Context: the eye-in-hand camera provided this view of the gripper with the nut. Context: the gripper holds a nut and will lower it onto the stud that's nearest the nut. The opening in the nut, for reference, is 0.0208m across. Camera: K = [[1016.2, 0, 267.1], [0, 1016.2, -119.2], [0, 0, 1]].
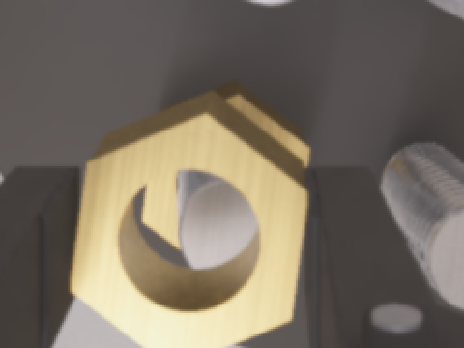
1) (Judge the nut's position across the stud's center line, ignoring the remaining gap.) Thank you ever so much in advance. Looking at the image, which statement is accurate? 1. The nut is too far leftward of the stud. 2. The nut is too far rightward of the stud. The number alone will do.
1

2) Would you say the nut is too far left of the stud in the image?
Yes

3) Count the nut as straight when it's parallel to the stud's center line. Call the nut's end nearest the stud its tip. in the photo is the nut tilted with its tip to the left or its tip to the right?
right

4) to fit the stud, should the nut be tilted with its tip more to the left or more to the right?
left

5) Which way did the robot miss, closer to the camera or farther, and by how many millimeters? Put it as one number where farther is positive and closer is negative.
-10.6 mm

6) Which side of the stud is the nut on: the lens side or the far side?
the lens side

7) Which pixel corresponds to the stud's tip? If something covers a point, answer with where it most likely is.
(232,232)

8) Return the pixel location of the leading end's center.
(197,203)

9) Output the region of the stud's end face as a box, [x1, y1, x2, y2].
[181, 181, 283, 283]

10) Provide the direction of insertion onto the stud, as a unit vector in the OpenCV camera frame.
[-0.08, 0.00, 1.00]

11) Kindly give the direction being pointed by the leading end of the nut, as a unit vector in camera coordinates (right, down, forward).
[0.00, 0.00, 1.00]

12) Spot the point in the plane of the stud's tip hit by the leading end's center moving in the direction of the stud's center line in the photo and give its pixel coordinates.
(196,175)
